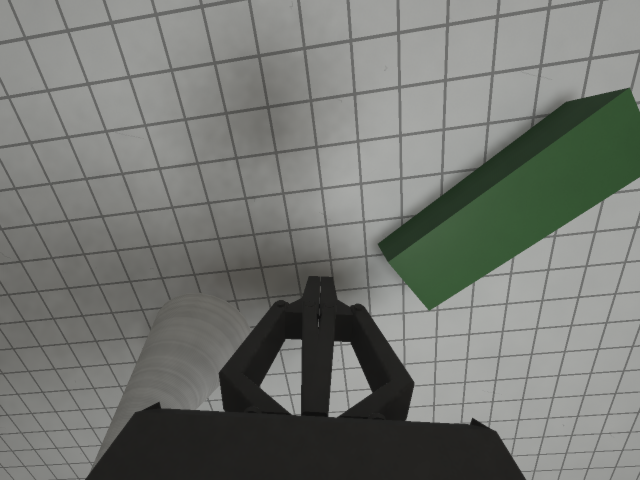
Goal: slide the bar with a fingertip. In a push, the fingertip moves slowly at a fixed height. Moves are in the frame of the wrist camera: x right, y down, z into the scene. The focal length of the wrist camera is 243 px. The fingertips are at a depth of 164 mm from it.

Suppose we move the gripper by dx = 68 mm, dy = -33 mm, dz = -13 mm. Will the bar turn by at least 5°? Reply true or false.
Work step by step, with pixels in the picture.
The push goes from [320, 287] to [430, 238].
In the picture, it goes mostly right.
The center of mass is at [494, 210].
The push's line passes through the center of mass.
Pushing right, through the center of mass, slides it with almost no turn.
Answer: false
